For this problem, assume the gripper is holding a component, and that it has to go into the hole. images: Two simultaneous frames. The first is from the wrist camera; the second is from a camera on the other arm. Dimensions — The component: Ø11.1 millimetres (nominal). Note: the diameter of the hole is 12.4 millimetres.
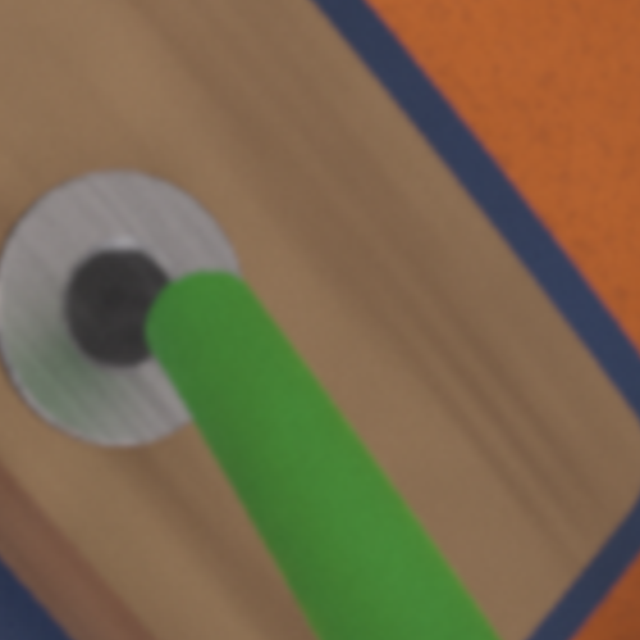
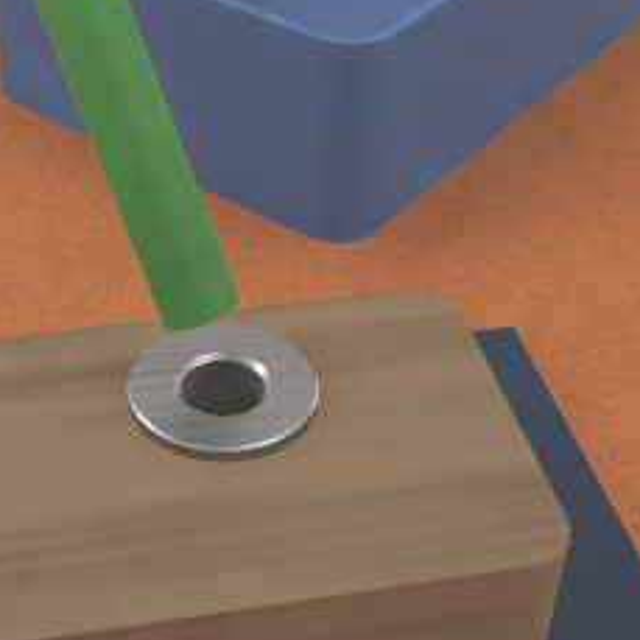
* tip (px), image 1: (203, 322)
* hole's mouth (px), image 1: (125, 306)
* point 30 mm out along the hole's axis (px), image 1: (261, 289)
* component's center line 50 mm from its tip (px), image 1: (394, 620)
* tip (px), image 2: (201, 313)
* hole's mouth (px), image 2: (223, 383)
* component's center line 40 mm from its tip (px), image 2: (95, 35)
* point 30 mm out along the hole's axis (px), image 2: (225, 210)
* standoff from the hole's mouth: 13.5 mm
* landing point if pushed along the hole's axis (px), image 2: (202, 386)
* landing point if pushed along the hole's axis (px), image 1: (145, 328)
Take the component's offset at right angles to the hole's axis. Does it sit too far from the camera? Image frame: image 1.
Yes.
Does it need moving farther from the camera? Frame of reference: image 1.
No.
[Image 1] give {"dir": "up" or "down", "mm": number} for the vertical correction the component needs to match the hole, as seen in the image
{"dir": "up", "mm": 2.4}
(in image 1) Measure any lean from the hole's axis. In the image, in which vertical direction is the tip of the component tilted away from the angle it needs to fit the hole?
Up
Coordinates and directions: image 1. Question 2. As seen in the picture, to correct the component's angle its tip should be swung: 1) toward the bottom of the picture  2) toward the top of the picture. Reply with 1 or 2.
1
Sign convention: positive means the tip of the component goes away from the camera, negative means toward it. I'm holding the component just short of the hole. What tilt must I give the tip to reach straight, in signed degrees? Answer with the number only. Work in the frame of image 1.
-9.8
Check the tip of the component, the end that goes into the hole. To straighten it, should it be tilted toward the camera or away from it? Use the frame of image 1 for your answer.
Toward the camera
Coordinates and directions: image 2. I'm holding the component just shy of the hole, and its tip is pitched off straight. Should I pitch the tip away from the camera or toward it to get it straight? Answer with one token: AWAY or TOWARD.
AWAY
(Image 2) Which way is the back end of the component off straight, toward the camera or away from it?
Away from the camera, by 20.9°.
